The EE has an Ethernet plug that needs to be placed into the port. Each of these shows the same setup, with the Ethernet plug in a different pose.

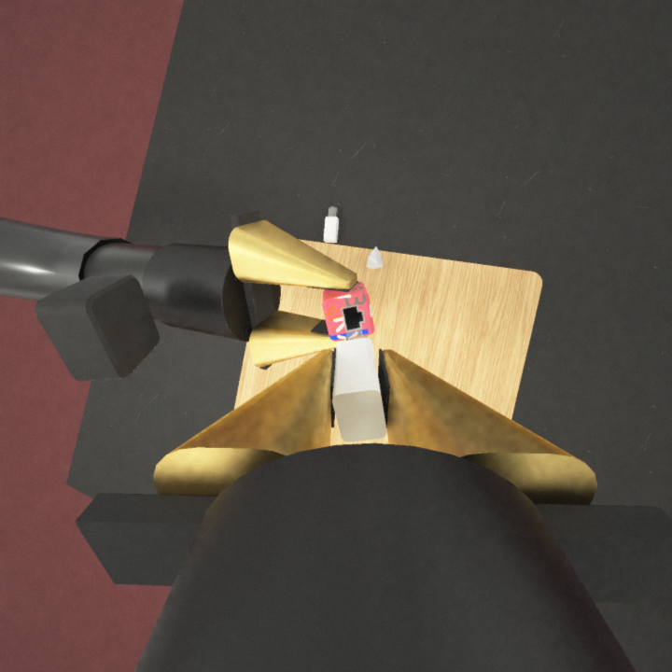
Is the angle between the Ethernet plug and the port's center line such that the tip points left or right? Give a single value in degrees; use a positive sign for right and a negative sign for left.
3
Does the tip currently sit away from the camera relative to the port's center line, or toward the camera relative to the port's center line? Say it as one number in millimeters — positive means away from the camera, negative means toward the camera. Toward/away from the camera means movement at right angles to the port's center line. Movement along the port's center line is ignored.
2.0
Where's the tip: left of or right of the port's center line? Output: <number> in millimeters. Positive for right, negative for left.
0.1
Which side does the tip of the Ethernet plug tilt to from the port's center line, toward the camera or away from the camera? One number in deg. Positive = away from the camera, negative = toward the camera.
0

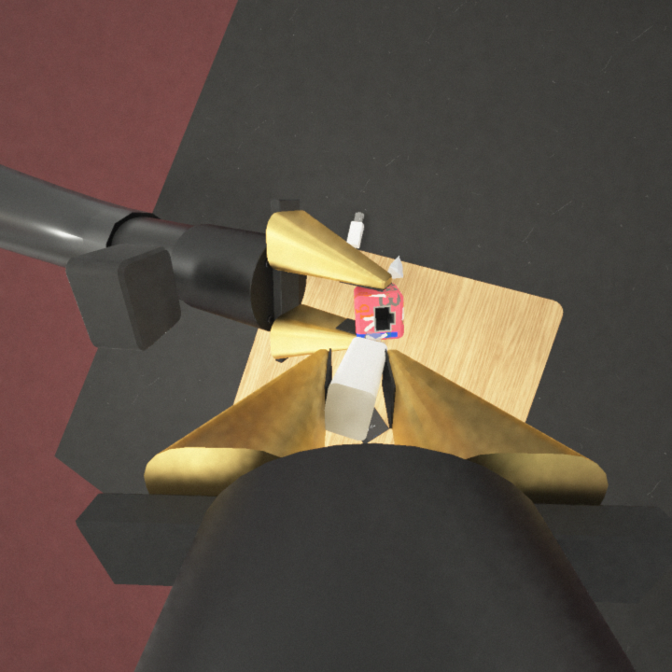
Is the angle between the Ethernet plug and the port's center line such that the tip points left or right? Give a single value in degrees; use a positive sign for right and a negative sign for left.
12
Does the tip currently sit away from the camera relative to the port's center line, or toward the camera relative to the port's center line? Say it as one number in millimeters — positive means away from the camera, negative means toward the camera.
2.7
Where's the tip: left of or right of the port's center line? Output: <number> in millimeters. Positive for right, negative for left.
-7.4

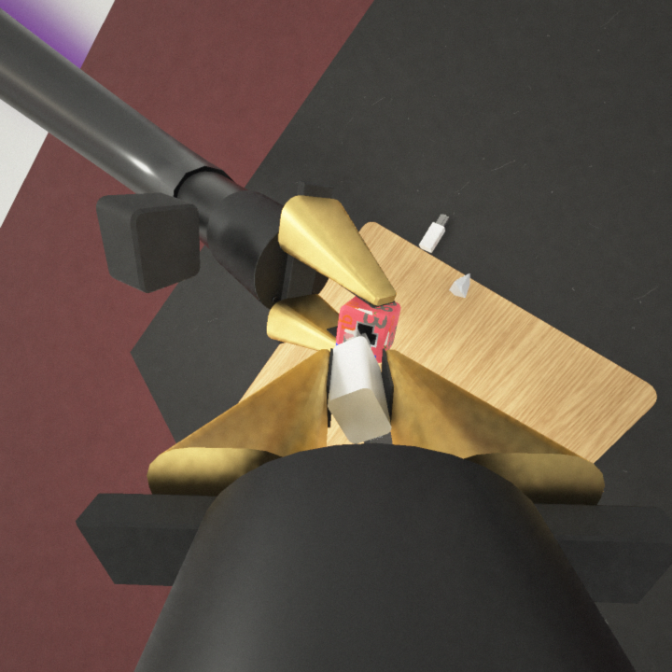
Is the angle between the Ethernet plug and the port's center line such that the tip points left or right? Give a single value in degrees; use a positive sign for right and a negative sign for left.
-20
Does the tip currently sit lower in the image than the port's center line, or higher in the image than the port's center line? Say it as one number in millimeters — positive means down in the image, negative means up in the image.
1.1
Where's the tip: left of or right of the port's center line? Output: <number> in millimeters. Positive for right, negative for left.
-2.1
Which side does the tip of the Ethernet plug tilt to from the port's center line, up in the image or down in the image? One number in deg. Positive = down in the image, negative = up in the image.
-2

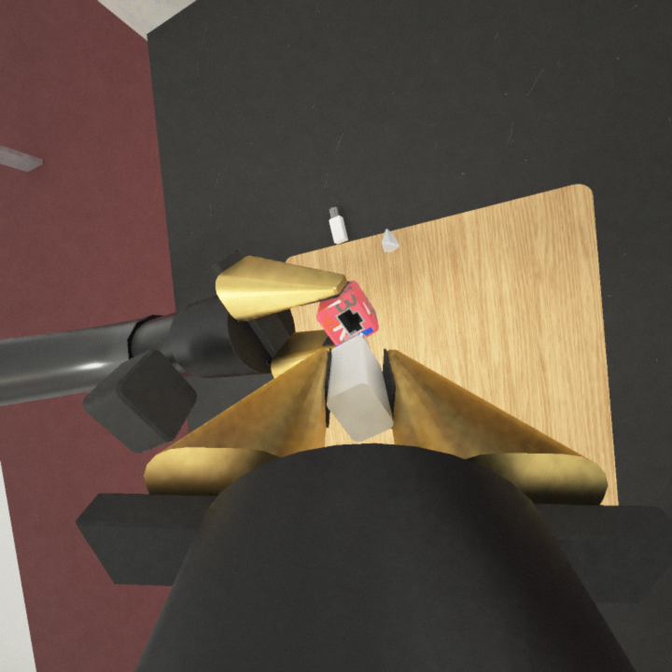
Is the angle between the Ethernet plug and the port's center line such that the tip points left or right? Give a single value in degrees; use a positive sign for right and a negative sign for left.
0
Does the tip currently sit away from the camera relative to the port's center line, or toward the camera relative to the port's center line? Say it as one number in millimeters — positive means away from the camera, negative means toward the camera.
3.7
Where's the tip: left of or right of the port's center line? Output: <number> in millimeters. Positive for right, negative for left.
2.2
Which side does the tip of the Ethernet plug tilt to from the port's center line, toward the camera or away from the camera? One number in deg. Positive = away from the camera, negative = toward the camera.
2

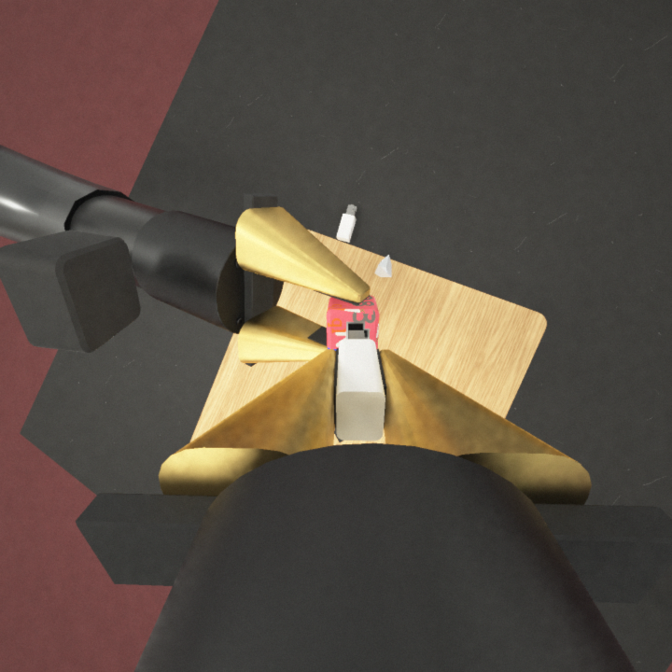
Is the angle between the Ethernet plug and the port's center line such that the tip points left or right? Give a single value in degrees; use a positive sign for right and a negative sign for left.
0
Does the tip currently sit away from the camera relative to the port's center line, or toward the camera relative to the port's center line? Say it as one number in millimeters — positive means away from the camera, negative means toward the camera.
0.0
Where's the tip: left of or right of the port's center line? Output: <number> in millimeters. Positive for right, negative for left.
0.0
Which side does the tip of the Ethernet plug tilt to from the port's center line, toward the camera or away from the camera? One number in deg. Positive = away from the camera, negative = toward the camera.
0

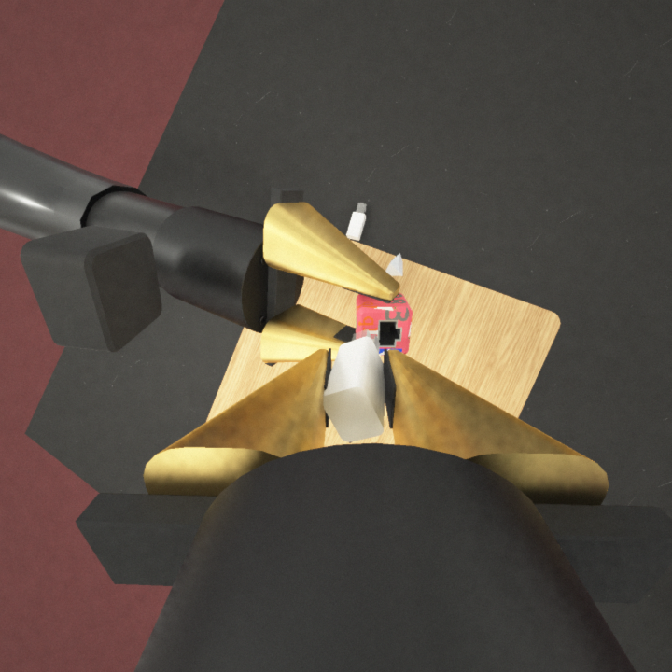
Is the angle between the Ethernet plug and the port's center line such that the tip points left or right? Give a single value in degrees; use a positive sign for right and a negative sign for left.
8
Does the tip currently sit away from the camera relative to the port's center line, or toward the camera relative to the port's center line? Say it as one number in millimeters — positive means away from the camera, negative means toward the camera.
0.0
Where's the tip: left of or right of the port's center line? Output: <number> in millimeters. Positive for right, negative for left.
-9.9
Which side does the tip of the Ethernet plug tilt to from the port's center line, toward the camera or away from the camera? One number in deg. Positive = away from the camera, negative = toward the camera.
2

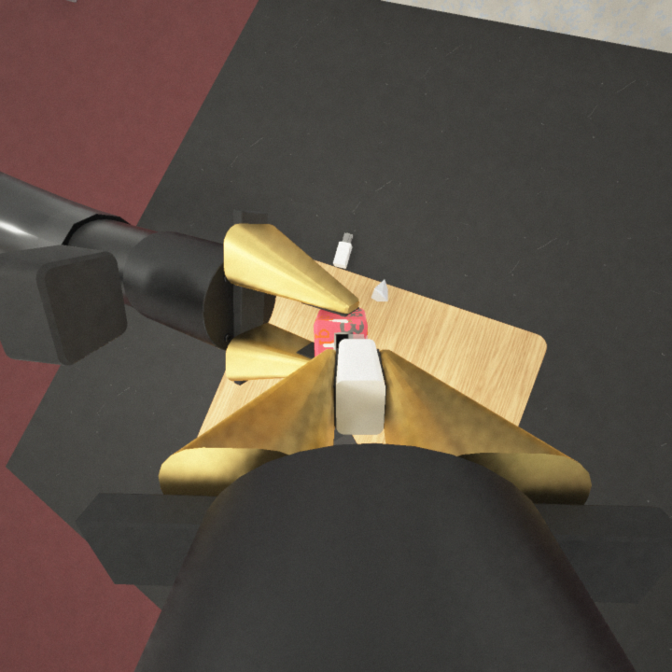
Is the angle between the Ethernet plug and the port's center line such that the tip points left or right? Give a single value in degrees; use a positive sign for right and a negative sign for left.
0
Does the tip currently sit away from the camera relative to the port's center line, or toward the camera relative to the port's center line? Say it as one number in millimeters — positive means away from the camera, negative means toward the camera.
-0.6
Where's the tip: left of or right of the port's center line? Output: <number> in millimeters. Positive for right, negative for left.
5.4
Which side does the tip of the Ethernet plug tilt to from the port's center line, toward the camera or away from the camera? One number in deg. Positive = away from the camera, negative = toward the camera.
0

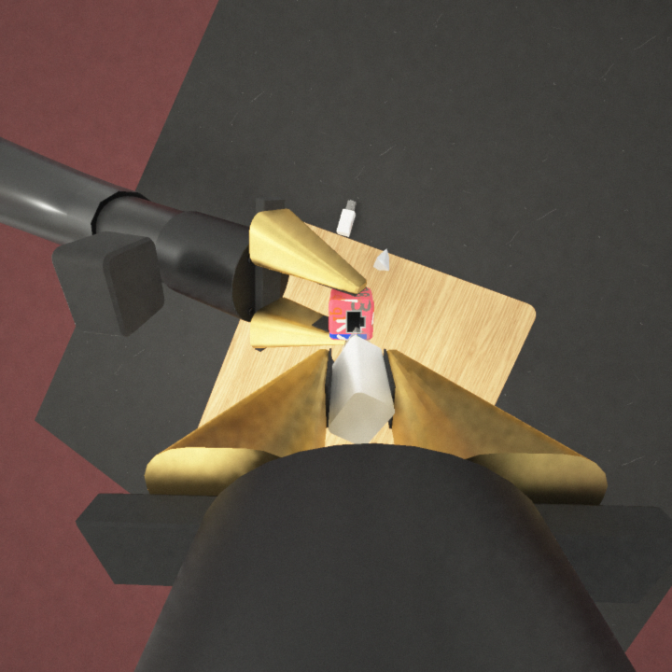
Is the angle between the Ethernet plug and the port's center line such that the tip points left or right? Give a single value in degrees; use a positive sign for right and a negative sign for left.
0
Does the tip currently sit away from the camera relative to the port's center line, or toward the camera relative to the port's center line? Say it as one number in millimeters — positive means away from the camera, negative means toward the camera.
-4.2
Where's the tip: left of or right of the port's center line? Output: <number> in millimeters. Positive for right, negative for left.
0.4
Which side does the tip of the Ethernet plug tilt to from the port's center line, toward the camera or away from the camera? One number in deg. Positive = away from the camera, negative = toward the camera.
-1
